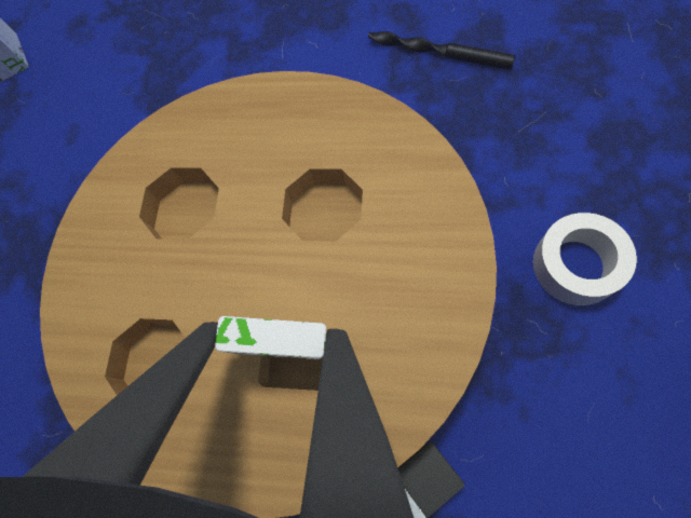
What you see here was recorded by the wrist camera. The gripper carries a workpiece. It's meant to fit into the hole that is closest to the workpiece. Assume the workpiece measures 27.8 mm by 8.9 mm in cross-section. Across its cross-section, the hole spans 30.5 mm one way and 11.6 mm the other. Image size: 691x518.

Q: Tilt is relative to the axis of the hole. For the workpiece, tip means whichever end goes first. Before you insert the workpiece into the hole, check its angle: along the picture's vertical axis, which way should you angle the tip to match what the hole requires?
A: Down

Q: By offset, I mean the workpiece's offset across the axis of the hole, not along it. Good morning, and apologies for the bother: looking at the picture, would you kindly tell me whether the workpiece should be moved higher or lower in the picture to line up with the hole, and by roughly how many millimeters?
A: Lower, by 7.9 mm

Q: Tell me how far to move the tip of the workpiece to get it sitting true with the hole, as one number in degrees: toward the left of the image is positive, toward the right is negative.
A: -11°

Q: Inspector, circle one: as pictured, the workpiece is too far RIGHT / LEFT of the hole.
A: Left

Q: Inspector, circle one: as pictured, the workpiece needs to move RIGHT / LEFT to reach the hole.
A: Right

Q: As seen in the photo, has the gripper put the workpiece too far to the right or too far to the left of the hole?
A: It has put it too far to the left.
